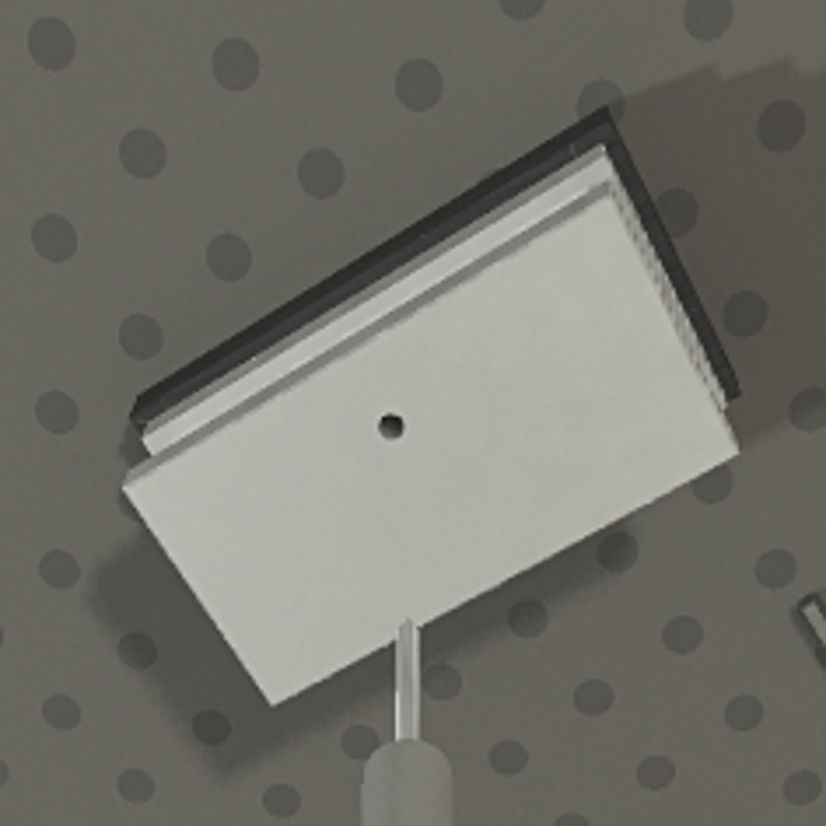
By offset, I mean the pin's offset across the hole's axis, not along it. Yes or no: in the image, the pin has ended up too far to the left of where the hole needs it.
No

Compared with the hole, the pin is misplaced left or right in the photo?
Right

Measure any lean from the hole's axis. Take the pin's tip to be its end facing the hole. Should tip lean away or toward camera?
away

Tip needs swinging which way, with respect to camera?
Away from the camera.

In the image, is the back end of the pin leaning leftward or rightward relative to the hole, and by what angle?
Rightward, 2°

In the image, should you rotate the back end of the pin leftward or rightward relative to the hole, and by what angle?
Leftward, 2°

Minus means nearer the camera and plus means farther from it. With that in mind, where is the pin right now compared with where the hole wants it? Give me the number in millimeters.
-8 mm

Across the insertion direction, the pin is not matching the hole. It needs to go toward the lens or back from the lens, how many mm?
Back from the lens, 8 mm.
